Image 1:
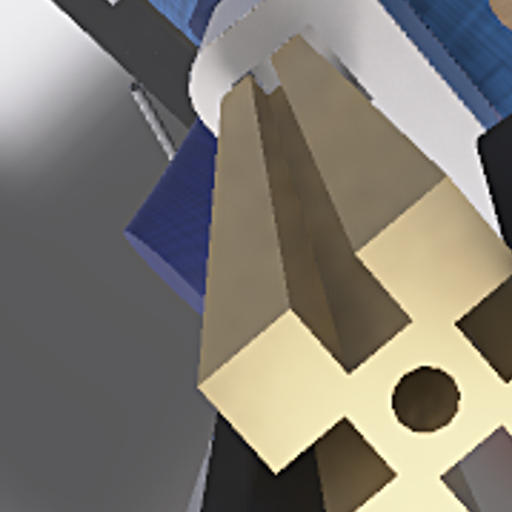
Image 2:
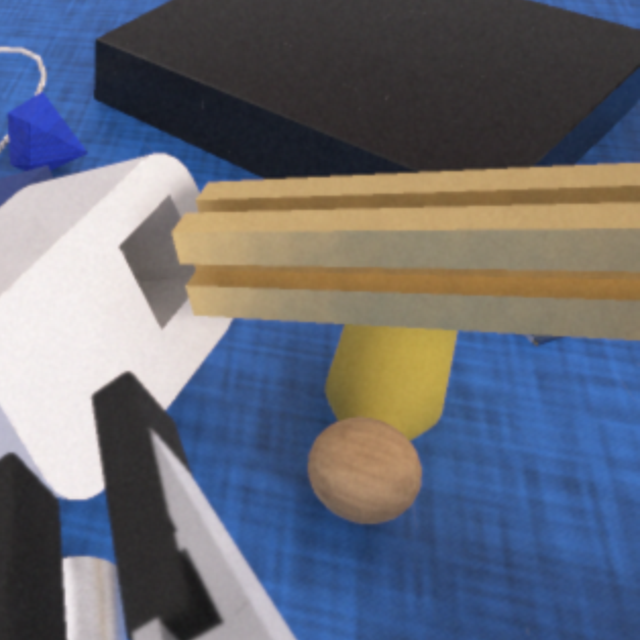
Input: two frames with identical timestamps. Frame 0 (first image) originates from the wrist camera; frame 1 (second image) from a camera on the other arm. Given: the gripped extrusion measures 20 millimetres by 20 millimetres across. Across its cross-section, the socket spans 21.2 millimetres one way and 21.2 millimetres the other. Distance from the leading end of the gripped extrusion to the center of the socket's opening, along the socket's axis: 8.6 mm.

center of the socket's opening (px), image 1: [302, 92]
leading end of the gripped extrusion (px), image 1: [291, 103]
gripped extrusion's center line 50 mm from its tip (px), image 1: [311, 147]
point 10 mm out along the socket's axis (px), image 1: [301, 109]
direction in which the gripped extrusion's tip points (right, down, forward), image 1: [-0.06, -0.08, 0.99]
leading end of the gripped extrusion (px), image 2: [201, 248]
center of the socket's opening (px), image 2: [165, 261]
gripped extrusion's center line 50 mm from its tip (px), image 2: [475, 249]
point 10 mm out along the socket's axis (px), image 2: [204, 256]
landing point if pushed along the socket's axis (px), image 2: [168, 252]
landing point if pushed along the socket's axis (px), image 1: [293, 88]
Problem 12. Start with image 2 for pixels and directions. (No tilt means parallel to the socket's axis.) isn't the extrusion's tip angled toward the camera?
yes
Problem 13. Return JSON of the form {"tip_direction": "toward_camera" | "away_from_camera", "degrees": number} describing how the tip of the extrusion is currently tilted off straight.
{"tip_direction": "toward_camera", "degrees": 11.9}
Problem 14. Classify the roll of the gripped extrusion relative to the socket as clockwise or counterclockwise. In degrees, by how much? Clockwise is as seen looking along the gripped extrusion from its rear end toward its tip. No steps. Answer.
0.0°
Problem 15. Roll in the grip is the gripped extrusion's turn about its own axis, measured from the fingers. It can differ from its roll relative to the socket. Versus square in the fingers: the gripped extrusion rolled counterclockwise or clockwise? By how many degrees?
counterclockwise, 1.1°
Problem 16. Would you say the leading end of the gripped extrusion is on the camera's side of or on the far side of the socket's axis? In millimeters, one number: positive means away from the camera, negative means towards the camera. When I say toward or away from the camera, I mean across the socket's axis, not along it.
1
